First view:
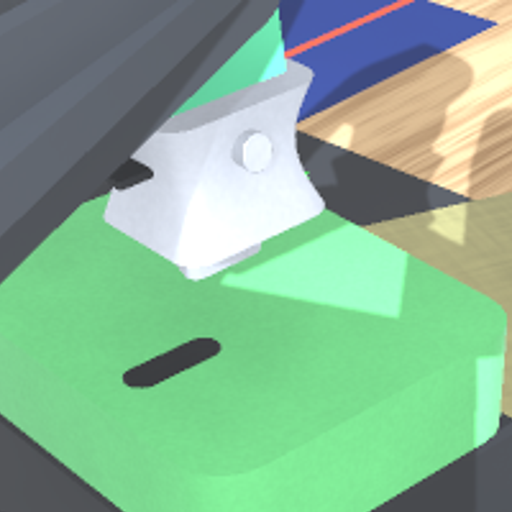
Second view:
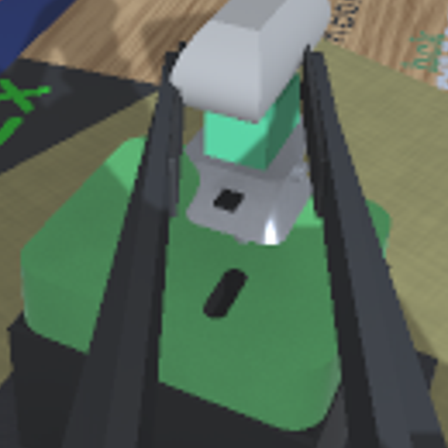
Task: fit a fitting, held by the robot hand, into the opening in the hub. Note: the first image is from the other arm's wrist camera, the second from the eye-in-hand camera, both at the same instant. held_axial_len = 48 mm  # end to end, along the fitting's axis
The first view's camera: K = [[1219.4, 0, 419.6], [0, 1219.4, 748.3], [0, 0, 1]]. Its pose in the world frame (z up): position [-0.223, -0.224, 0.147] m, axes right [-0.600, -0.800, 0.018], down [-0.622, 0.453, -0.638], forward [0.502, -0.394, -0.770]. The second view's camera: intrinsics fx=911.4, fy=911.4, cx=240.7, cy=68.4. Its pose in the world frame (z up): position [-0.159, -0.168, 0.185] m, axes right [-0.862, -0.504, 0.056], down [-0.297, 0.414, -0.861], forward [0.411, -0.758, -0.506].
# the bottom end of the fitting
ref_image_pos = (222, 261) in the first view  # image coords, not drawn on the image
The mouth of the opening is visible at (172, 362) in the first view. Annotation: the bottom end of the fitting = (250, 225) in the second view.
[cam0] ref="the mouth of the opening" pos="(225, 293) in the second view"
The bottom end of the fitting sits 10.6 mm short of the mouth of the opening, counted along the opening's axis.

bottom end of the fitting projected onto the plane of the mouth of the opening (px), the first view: (231, 340)
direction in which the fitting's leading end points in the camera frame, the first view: [0.02, 0.64, 0.77]
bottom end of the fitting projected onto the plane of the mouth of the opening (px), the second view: (247, 266)
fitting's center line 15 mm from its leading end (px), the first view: (202, 133)
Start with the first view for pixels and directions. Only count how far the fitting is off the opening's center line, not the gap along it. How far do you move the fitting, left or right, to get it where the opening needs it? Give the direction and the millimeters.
8 mm left
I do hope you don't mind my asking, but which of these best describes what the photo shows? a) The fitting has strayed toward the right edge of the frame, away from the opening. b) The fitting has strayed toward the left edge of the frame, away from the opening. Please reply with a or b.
a
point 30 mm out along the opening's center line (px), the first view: (133, 111)
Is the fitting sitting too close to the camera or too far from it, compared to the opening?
Too far
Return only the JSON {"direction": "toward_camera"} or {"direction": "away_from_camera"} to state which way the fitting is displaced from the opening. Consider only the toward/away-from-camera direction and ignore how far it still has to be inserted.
{"direction": "away_from_camera"}
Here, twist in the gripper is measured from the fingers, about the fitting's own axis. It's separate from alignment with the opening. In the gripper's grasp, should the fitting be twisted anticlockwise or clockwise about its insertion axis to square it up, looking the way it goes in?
Anticlockwise
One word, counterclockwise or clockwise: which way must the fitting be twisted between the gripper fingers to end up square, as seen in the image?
counterclockwise
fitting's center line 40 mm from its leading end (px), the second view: (255, 44)
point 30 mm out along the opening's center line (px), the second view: (233, 166)
